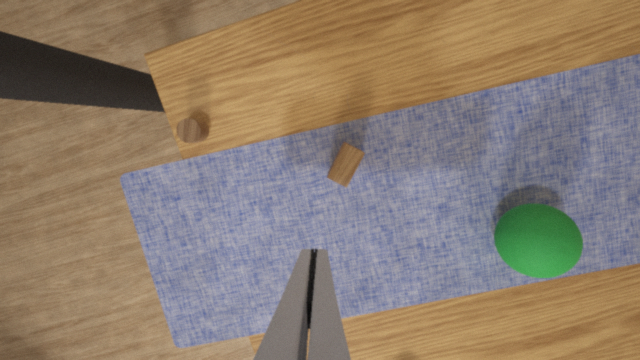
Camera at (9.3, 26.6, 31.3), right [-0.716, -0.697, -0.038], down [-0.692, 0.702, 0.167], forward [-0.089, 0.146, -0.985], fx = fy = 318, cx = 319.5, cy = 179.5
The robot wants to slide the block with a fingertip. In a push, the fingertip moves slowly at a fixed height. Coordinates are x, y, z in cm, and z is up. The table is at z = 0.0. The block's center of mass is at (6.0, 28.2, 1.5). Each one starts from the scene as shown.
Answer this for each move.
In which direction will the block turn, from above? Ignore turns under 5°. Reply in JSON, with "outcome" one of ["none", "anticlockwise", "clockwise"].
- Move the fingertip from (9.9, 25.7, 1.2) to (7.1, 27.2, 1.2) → {"outcome": "clockwise"}
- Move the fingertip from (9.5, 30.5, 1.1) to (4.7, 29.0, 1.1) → {"outcome": "anticlockwise"}
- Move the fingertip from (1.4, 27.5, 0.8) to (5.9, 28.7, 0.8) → {"outcome": "clockwise"}
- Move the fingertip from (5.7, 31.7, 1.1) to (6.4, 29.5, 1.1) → {"outcome": "clockwise"}
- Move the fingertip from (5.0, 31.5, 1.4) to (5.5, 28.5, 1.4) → {"outcome": "anticlockwise"}
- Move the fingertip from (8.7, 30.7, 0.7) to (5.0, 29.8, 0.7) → {"outcome": "anticlockwise"}
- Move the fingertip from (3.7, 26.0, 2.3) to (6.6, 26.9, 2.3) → {"outcome": "anticlockwise"}
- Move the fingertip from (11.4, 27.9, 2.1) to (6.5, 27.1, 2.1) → {"outcome": "clockwise"}
